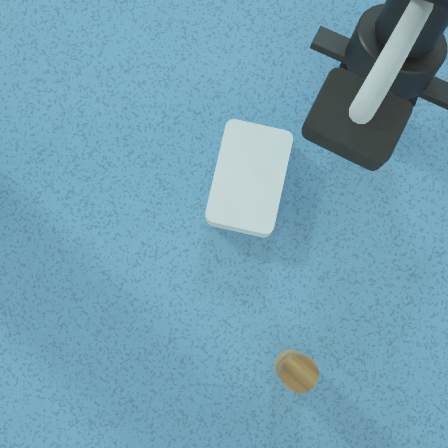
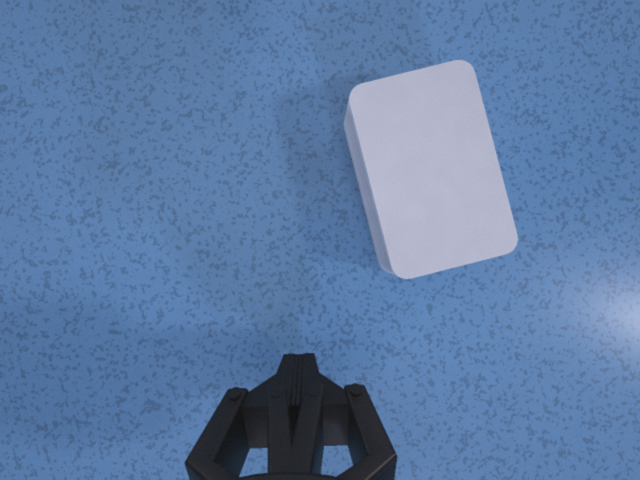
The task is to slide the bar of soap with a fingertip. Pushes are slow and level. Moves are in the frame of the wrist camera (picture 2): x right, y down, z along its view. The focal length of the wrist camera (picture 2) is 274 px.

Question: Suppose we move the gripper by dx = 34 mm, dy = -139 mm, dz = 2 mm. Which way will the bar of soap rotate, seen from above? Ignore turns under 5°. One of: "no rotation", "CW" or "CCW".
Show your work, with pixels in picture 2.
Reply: The push goes from [300, 372] to [374, 64].
In picture 2, it goes mostly up.
The center of mass is at [422, 176].
The push's line passes left of the center of mass.
Pushing up, left of the center of mass, turns it clockwise.
Answer: CW

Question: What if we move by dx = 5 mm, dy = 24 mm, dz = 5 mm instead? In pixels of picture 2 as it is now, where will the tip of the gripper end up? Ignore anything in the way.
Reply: [311, 420]

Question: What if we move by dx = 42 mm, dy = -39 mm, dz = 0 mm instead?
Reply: [394, 284]

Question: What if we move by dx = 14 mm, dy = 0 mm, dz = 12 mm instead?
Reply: [331, 361]
